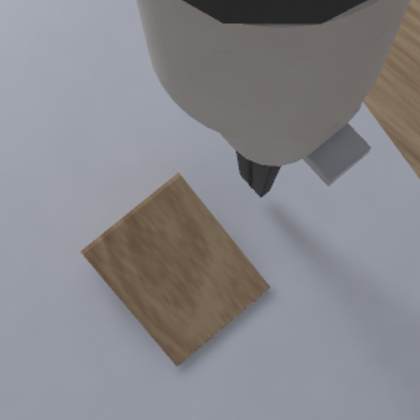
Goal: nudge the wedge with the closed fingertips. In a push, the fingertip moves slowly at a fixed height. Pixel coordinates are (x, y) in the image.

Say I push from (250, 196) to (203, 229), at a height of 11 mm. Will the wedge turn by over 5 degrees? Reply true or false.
false
